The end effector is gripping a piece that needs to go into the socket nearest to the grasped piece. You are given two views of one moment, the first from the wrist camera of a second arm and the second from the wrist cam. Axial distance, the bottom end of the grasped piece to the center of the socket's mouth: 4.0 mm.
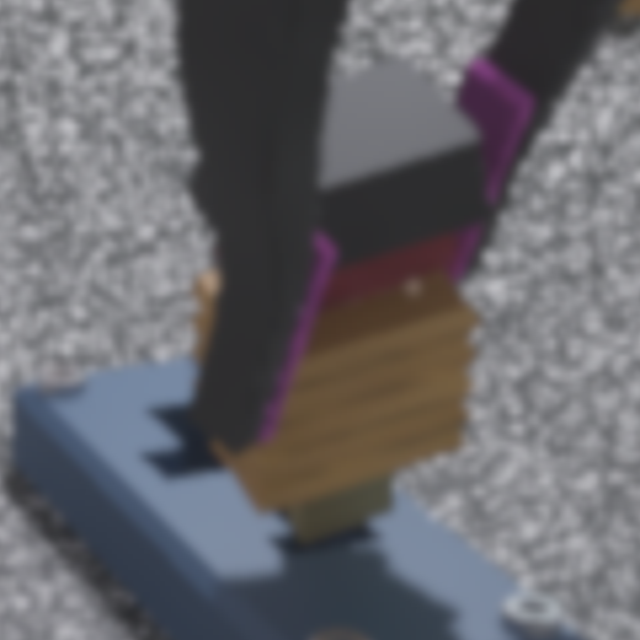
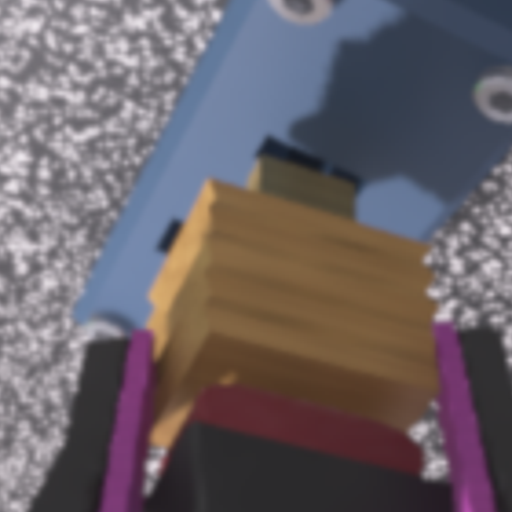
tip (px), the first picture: (325, 498)
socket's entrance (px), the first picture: (310, 524)
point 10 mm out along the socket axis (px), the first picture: (315, 445)
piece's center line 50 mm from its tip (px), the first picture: (338, 141)
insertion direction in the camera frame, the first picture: [0.04, 0.88, 0.48]
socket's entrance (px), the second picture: (299, 186)
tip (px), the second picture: (288, 202)
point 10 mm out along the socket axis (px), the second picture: (275, 254)
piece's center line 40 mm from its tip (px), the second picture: (293, 495)
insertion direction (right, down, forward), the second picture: [0.24, -0.75, 0.61]
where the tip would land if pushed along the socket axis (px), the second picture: (297, 175)
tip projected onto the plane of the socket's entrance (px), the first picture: (323, 529)
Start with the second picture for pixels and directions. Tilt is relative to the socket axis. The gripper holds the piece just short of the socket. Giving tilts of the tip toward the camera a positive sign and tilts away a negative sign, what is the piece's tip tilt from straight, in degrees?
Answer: -15°
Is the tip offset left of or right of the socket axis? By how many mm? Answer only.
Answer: left, 0.6 mm
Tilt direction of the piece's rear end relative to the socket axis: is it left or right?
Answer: right
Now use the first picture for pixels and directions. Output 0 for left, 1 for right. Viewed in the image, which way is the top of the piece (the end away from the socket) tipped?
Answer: 0
